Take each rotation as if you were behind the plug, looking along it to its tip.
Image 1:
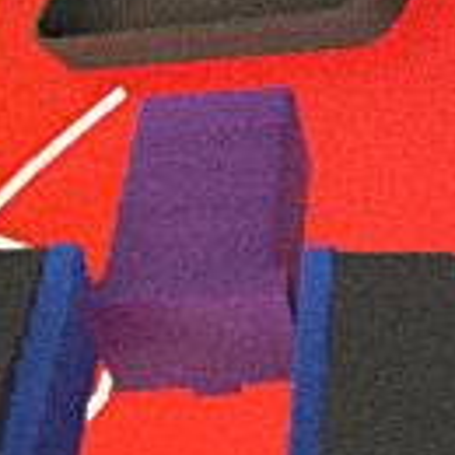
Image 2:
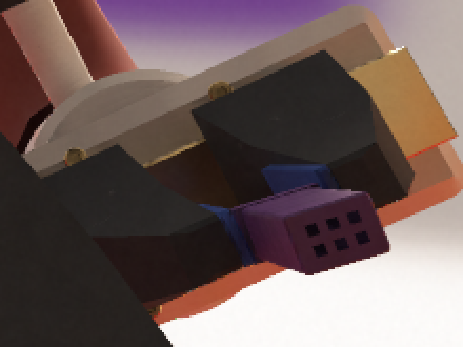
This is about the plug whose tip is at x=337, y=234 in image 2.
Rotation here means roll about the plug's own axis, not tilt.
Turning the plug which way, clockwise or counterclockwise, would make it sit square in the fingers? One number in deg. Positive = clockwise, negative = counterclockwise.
6.8

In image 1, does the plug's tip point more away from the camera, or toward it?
away
